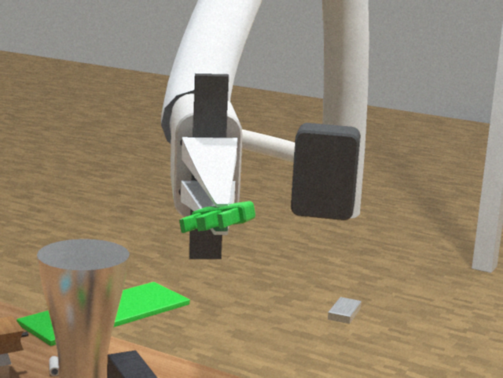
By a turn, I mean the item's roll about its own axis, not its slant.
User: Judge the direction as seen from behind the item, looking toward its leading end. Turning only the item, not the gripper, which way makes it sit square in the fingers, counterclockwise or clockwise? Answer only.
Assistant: Counterclockwise
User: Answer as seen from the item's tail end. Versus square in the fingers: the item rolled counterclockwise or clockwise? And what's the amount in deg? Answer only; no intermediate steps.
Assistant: 17° clockwise
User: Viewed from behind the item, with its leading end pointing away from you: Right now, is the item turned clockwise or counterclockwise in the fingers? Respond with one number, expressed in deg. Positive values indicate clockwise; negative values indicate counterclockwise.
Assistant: 17
